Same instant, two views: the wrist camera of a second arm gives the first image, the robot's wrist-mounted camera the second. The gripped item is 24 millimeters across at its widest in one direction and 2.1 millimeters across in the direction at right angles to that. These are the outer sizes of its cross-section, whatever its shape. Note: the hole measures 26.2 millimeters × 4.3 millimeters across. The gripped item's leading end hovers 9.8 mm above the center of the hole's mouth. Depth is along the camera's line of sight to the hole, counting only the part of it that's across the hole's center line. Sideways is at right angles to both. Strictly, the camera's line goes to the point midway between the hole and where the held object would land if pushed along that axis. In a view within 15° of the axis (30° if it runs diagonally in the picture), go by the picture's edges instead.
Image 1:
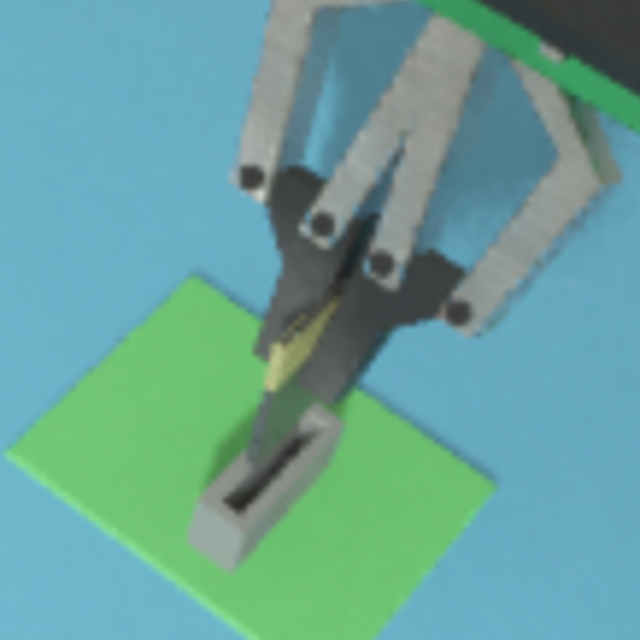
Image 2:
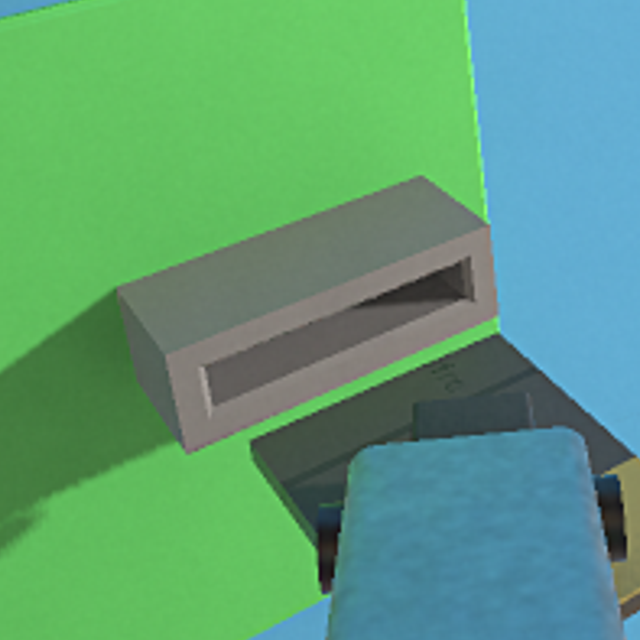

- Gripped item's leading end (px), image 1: (289, 423)
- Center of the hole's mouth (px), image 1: (273, 460)
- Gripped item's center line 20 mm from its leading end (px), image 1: (308, 352)
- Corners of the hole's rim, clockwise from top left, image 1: (304, 411), (322, 424), (241, 512), (222, 498)
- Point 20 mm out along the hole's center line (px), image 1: (296, 394)
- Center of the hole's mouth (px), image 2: (346, 333)
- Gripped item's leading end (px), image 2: (380, 391)
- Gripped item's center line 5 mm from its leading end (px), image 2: (408, 422)
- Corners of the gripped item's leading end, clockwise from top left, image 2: (248, 439), (496, 330), (497, 349), (251, 459)
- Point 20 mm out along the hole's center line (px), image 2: (454, 443)
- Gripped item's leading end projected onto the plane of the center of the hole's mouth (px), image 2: (331, 340)
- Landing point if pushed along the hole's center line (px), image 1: (278, 455)

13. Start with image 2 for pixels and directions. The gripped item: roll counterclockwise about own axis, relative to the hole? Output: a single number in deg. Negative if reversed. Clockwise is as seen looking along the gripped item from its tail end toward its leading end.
-1.1

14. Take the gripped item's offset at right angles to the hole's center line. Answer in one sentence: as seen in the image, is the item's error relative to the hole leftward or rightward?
Its error is leftward.

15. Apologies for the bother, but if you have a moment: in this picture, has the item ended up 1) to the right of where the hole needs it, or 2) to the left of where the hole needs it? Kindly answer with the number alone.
2

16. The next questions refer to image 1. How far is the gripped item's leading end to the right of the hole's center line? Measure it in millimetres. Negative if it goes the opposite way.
0.5
